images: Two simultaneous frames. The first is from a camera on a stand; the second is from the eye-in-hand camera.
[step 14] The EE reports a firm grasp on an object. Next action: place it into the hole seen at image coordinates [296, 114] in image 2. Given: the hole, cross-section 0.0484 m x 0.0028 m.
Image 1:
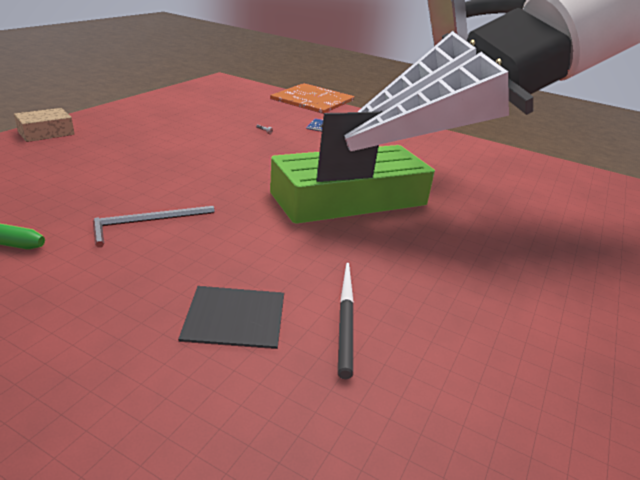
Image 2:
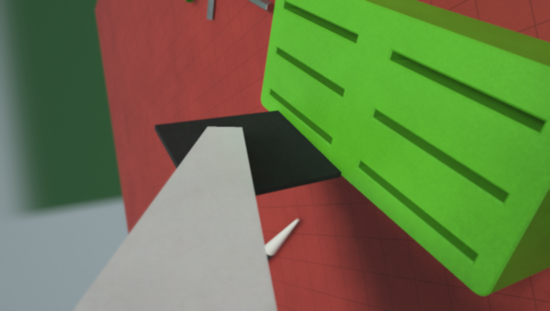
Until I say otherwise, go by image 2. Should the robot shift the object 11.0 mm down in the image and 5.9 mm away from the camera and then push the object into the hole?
Not yet. That move goes the wrong way. Roll the object 3.4° counterclockwise, as seen from its tail end. Shift the object 11.0 mm up in the image and 5.9 mm away from the camera. Then guide it straight in.
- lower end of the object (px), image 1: (345, 179)
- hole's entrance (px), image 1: (329, 177)
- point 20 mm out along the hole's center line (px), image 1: (331, 153)
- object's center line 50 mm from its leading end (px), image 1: (354, 117)
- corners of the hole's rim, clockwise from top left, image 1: (299, 179), (355, 173), (357, 175), (301, 181)
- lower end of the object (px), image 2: (306, 140)
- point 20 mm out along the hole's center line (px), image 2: (253, 117)
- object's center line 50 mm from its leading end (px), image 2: (185, 160)
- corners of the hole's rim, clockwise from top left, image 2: (269, 88), (331, 138), (329, 145), (268, 94)
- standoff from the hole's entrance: 0.3 mm
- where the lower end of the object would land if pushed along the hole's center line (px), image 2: (307, 140)
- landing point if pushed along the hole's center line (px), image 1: (345, 179)
